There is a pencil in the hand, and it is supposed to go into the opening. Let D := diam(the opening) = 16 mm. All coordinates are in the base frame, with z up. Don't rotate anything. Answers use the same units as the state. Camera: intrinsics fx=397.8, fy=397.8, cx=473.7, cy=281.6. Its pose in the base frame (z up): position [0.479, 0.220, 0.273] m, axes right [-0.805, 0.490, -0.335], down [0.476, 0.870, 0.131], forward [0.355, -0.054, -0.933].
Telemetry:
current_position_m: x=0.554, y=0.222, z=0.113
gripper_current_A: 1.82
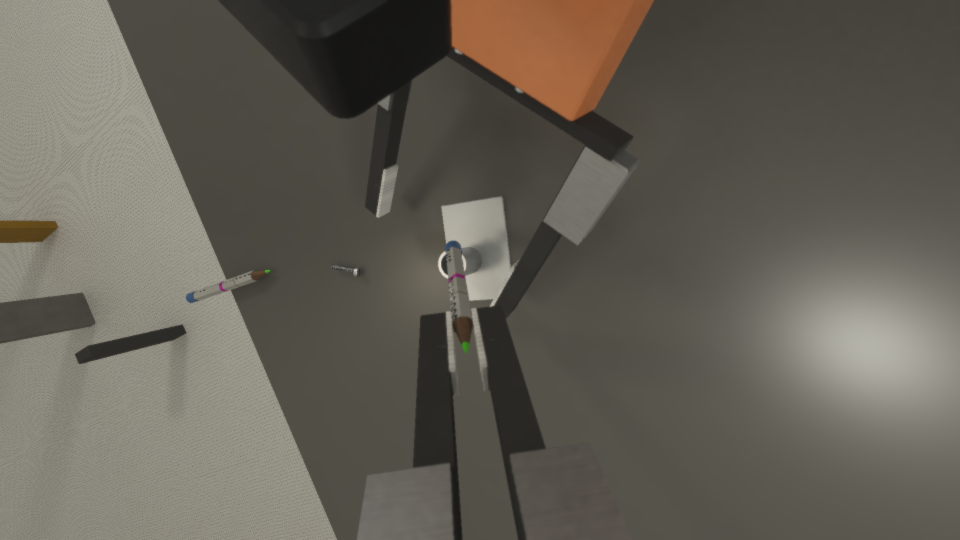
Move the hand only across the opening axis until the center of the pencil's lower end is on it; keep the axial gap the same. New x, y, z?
x=0.563, y=0.230, z=0.113

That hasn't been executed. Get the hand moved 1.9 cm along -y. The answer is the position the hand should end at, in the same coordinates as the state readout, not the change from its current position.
x=0.554, y=0.203, z=0.113
